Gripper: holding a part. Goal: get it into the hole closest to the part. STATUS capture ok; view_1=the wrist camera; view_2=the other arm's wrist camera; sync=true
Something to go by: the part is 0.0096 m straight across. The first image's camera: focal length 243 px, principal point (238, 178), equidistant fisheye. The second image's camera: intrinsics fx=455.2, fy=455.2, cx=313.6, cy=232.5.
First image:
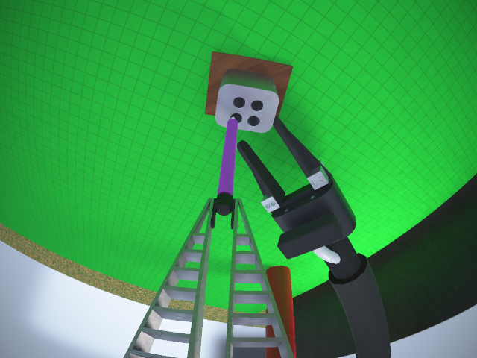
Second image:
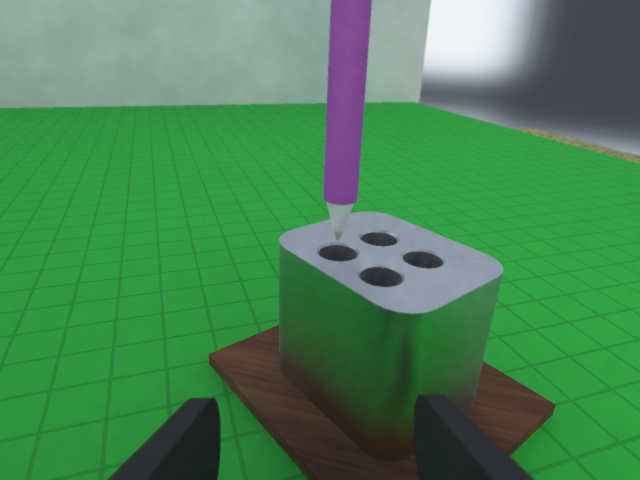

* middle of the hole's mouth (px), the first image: (236, 118)
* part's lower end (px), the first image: (233, 116)
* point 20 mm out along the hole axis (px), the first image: (235, 129)
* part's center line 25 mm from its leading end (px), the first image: (231, 130)
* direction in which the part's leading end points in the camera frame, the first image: [0.04, -0.68, 0.73]
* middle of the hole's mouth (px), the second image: (338, 251)
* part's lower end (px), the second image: (337, 239)
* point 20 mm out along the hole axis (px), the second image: (342, 183)
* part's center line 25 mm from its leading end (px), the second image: (342, 153)
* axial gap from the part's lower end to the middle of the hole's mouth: 1.8 mm
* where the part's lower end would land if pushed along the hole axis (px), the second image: (337, 245)
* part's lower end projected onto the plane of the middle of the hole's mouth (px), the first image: (233, 115)

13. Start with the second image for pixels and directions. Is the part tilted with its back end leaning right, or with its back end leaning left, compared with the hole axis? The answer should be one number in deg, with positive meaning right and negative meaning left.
0

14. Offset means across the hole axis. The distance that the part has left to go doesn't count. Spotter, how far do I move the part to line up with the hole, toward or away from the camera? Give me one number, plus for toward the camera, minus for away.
+4.1 mm

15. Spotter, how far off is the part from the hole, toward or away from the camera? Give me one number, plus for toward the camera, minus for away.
-4.1 mm
